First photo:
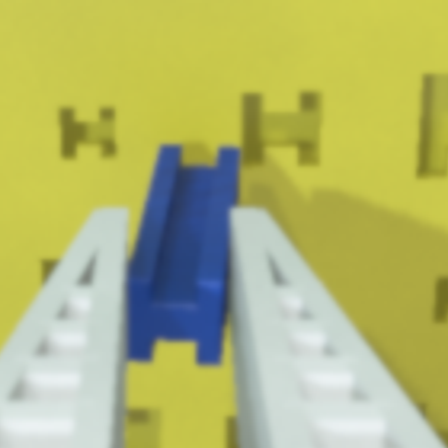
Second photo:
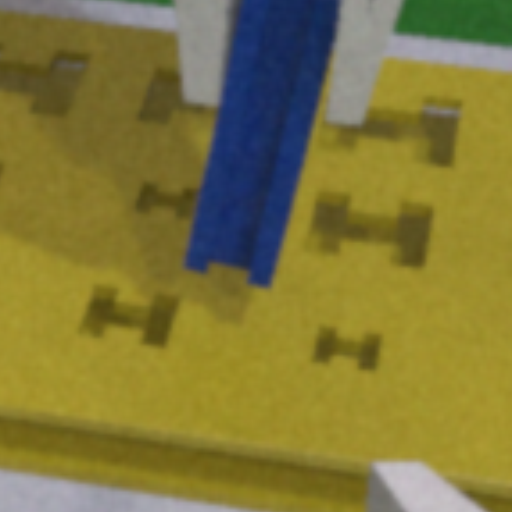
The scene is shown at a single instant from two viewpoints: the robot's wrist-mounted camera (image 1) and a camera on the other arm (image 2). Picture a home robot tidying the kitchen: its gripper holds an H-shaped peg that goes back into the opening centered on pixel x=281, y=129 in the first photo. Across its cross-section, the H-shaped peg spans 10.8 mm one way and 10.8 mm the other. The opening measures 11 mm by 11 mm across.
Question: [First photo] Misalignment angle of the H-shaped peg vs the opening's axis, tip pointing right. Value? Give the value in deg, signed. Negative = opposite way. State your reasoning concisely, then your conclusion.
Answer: Tip at x=199, y=181
30 mm back along its center line: x=180, y=287
If it were straight, that would be at x=206, y=275
The difference has a component of 28.3 px left
At about 8.64 px/mm, that's 28.3 / 8.64 = 3.3 mm
Its rear end leans asin(3.3 / 30) = 6° that way, so its tip points right
Answer: 6

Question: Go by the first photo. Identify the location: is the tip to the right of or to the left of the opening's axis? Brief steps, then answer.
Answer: Tip at x=199, y=181, opening at x=281, y=129
Gap along the axis ≈ 7.7 mm
Pushed straight in, it lands at x=198, y=161
Its miss has a component of 86.5 px left
Scale that way ≈ 7.17 px/mm
Offset = 86.5 / 7.17 = 12.1 mm
Answer: left

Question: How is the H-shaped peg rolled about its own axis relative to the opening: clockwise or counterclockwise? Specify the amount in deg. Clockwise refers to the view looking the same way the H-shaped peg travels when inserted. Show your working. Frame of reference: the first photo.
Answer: Across its tip, its midline runs from x=160, y=179 to x=239, y=182
Matched to the opening, that would run from x=160, y=180 to x=239, y=181
So it's rolled about 1° clockwise
Answer: clockwise, 1°

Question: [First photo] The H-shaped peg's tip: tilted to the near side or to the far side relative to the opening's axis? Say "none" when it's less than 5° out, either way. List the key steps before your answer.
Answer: Tip at x=199, y=181
30 mm back along its center line: x=180, y=287
If it were straight, that would be at x=206, y=275
The difference has a component of 8.7 px to the far side
At about 7.82 px/mm, that's 8.7 / 7.82 = 1.1 mm
Its rear end leans asin(1.1 / 30) = 2° that way, so its tip points to the near side
Answer: none

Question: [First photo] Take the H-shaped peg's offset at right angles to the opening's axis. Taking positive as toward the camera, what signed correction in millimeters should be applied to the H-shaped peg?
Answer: +2.7 mm

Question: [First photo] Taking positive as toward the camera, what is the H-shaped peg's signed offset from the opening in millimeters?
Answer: -2.7 mm
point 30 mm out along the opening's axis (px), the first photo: x=301, y=212
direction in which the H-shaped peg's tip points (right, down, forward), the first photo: [0.10, -0.46, 0.88]
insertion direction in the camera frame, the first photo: [0.00, -0.41, 0.91]
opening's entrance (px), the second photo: x=129, y=315
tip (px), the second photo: x=233, y=257
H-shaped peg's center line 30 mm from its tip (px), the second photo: x=287, y=35
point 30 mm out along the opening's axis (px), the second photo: x=144, y=103
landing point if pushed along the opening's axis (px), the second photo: x=227, y=308
